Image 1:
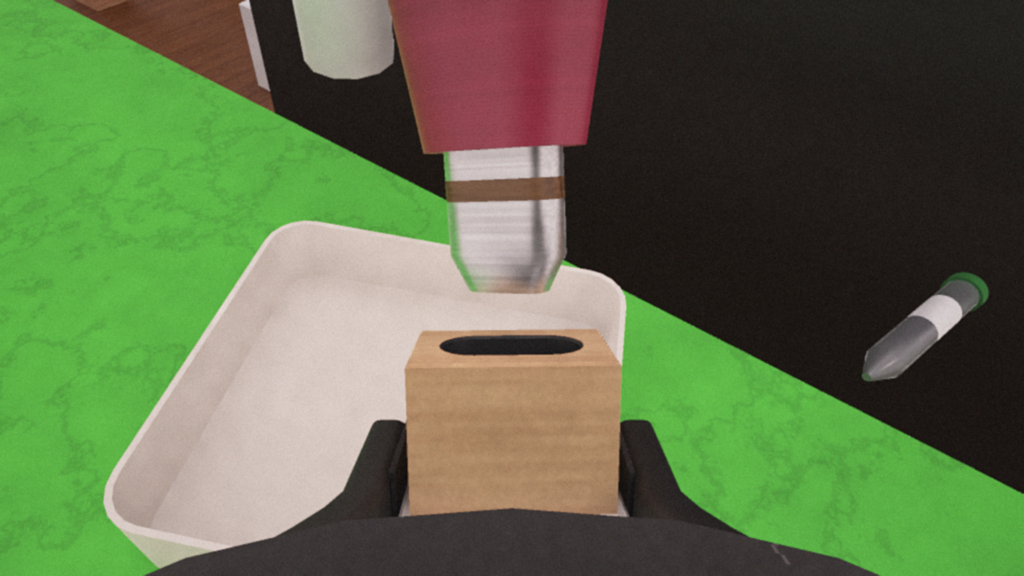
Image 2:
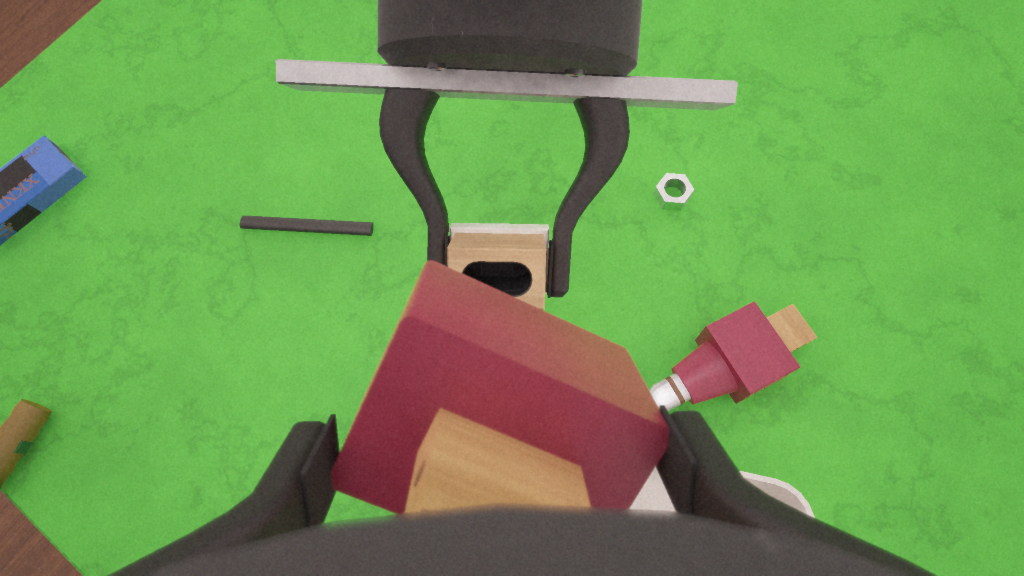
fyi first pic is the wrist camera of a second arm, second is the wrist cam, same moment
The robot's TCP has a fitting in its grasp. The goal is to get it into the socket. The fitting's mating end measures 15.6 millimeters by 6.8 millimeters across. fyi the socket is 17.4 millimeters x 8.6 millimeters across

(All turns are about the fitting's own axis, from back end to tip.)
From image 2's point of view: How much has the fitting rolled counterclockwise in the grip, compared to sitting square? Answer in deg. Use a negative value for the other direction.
-26.7
